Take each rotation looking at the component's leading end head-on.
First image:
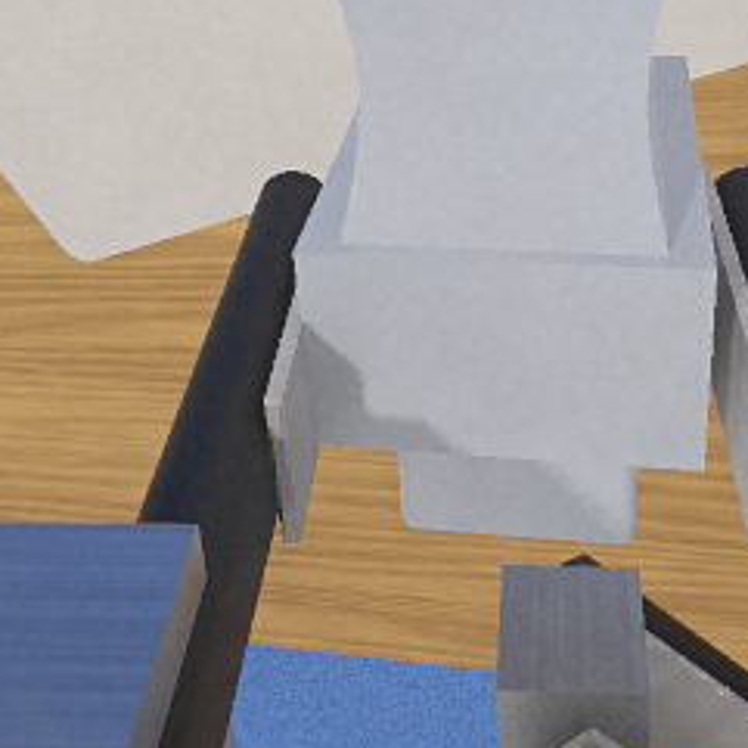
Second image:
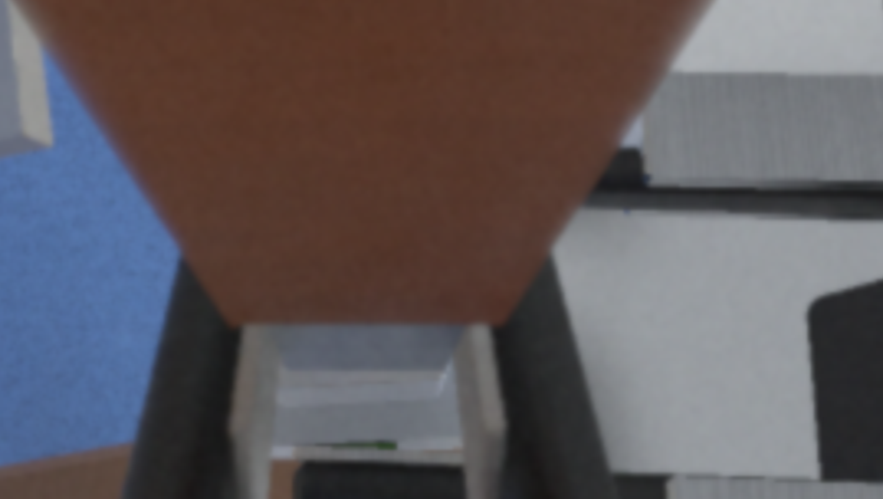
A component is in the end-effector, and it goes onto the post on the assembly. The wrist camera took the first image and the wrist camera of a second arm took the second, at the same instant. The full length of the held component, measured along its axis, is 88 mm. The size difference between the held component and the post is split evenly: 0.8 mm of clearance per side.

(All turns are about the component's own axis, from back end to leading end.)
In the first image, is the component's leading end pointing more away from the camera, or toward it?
away
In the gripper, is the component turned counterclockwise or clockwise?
counterclockwise
